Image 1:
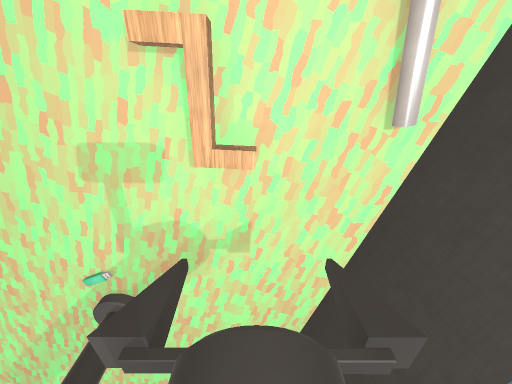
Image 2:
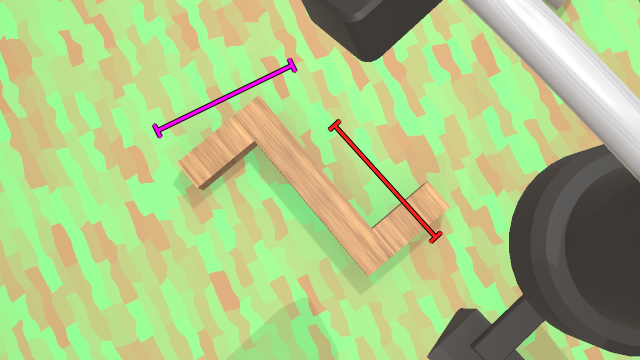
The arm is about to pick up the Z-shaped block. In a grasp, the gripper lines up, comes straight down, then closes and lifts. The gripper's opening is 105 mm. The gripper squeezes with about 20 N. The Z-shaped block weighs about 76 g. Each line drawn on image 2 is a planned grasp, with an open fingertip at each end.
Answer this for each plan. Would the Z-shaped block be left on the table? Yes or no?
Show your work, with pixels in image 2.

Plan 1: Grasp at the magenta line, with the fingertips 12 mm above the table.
Open fingertips: (157, 130) and (292, 65)
Way in: clear.
Between the pads: nothing. They close 6 mm to the side of it.
Answer: Yes
